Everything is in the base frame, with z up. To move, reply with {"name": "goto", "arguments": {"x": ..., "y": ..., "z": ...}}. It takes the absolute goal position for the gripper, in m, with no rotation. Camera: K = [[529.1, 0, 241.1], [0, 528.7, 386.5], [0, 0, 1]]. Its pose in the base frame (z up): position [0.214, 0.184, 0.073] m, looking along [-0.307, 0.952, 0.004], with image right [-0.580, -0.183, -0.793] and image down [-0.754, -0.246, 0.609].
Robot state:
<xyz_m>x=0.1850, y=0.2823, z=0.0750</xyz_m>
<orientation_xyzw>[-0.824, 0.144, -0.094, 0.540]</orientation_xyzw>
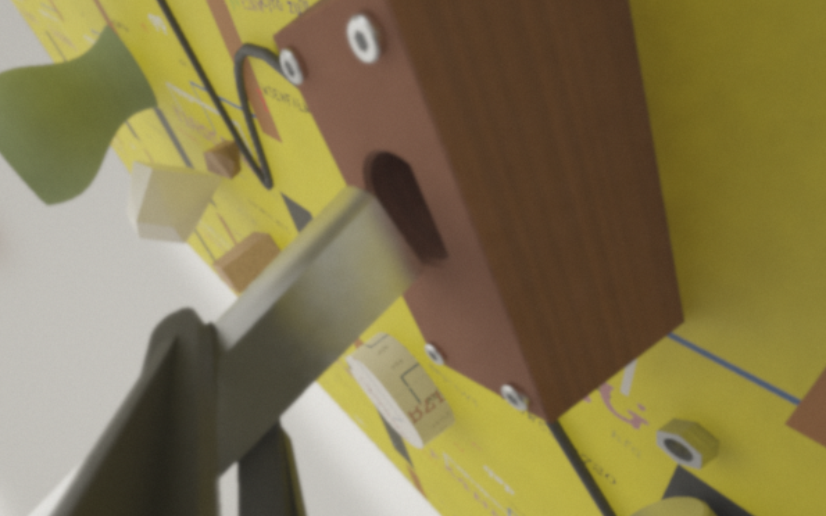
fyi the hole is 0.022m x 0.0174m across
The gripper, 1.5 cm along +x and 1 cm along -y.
{"name": "goto", "arguments": {"x": 0.2000, "y": 0.2723, "z": 0.0750}}
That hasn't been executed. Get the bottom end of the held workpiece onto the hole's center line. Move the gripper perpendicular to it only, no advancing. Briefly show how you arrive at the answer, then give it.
Now at x=0.1850, y=0.2823, z=0.0750
Move by x=0.0010, y=-0.0038, z=0.0000
x: 0.1850 + 0.0010 = 0.1860
y: 0.2823 - 0.0038 = 0.2785
z: 0.0750 + 0.0000 = 0.0750
So: {"name": "goto", "arguments": {"x": 0.1860, "y": 0.2785, "z": 0.0750}}
